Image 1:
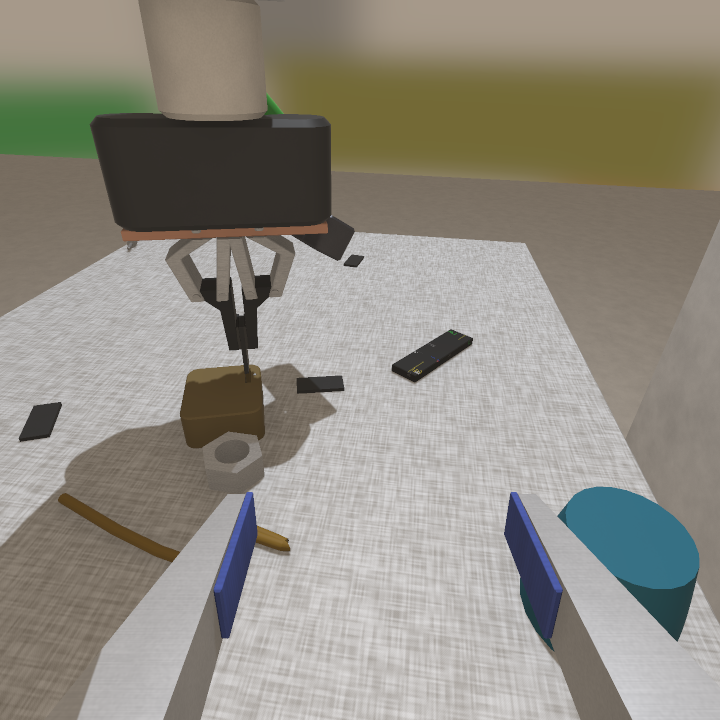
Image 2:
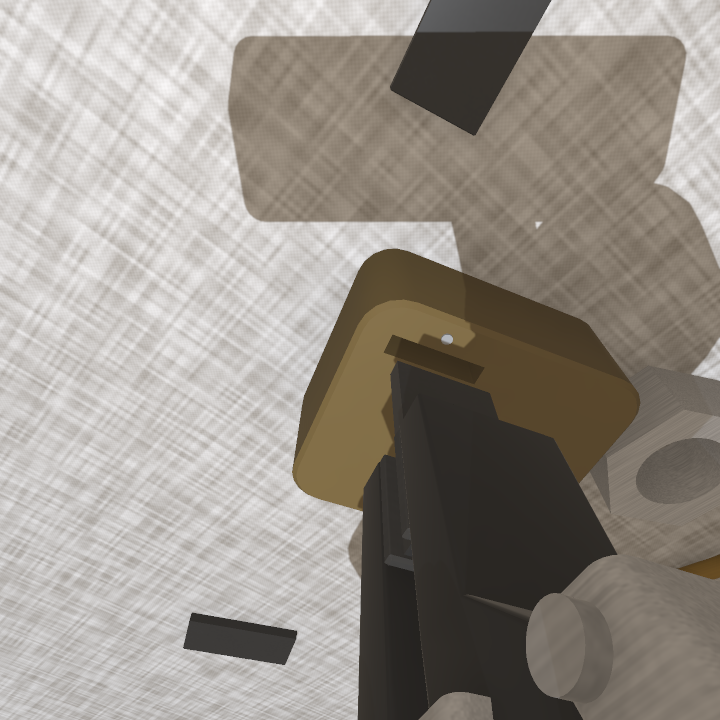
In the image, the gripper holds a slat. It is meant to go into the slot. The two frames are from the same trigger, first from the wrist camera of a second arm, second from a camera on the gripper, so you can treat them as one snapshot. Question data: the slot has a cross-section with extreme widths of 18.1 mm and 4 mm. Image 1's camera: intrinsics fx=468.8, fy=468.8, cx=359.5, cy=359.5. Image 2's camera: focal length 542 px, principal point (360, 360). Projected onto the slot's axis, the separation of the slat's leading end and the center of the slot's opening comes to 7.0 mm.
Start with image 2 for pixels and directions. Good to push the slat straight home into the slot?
Yes. It's lined up and straight, so push it straight in.
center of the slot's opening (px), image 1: (247, 375)
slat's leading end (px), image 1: (246, 367)
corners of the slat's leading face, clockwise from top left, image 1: (244, 360), (248, 360), (249, 373), (244, 374)
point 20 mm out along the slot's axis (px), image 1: (244, 350)
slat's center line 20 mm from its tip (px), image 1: (243, 342)
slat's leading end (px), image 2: (440, 383)
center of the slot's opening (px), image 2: (434, 360)
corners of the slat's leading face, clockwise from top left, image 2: (397, 359), (489, 392), (481, 405), (390, 373)
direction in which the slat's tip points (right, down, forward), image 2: [0.00, -0.54, 0.84]
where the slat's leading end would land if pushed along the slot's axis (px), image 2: (435, 360)
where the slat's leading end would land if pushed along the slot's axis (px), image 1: (247, 375)
